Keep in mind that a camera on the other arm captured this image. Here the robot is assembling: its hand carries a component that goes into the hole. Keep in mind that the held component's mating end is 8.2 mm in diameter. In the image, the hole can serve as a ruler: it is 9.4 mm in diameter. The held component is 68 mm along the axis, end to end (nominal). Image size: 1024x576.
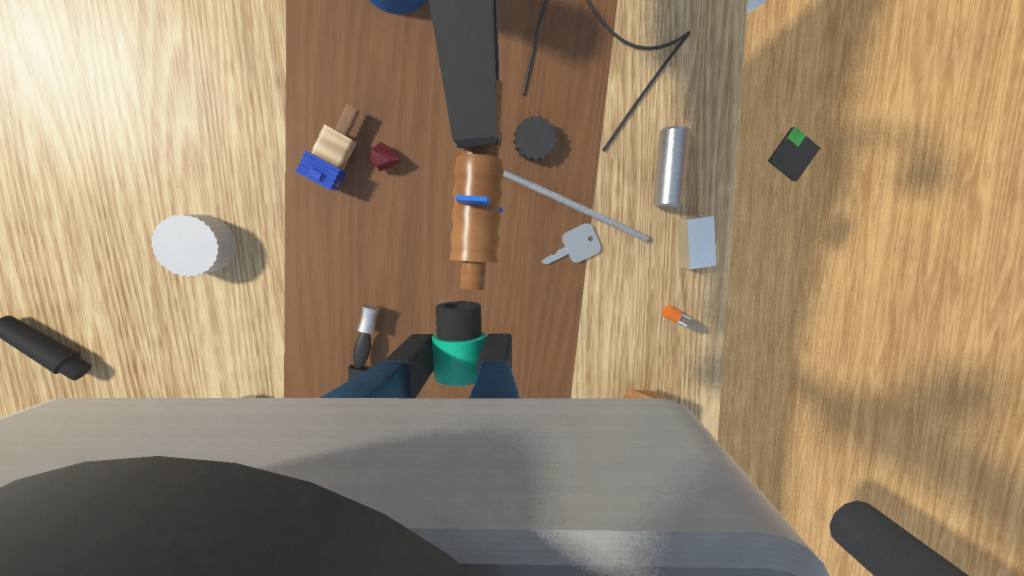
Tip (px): (472, 289)
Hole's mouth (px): (458, 305)
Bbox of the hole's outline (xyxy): [444, 302, 472, 307]
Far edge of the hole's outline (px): (458, 302)
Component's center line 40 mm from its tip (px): (479, 168)
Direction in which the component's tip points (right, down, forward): [-0.06, 1.00, 0.06]
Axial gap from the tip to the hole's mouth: 4.7 mm
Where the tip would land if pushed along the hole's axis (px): (472, 302)
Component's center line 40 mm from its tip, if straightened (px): (468, 166)
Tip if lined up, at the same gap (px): (457, 290)
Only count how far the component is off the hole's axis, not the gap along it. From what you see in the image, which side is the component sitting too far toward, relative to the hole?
The right
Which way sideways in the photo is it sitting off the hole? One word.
right
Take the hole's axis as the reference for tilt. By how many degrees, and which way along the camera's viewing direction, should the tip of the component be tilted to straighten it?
5° away from the camera
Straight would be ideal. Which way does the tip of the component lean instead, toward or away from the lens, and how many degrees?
Toward the lens, 5°
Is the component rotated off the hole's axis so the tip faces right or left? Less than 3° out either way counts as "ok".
Left
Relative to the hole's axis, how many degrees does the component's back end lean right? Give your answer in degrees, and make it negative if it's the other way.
5
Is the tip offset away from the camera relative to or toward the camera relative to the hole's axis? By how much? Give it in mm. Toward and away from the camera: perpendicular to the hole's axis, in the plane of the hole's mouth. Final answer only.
Away, 2.9 mm
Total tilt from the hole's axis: 7°
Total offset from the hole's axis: 5.6 mm
